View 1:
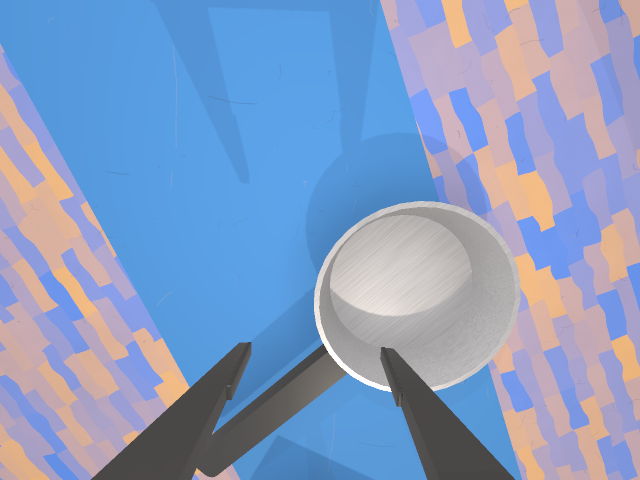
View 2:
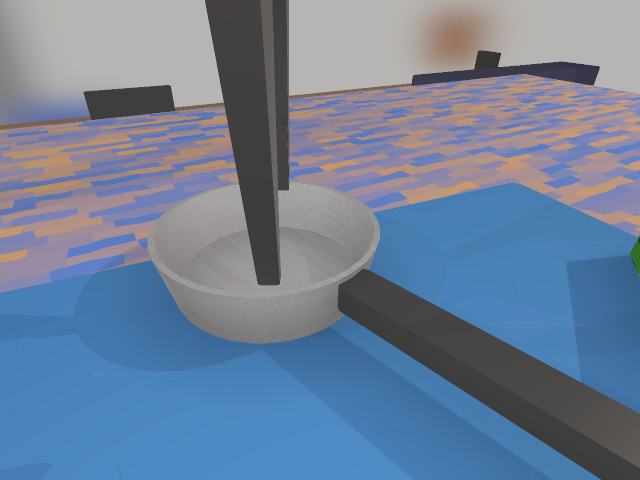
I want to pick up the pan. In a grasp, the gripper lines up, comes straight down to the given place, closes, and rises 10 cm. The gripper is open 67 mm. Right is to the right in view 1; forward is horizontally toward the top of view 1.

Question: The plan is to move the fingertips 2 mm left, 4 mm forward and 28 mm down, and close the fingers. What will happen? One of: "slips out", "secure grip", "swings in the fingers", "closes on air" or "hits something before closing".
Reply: closes on air

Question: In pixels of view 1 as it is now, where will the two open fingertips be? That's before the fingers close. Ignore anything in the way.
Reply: (261, 314) and (368, 318)

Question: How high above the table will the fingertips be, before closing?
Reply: 45 mm

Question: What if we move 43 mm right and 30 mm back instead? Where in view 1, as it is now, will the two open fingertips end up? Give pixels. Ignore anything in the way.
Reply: (333, 397) and (457, 402)

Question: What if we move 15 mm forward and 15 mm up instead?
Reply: (241, 337) and (389, 343)

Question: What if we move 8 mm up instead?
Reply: (247, 357) and (383, 362)

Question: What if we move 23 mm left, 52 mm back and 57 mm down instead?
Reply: (245, 363) and (331, 366)
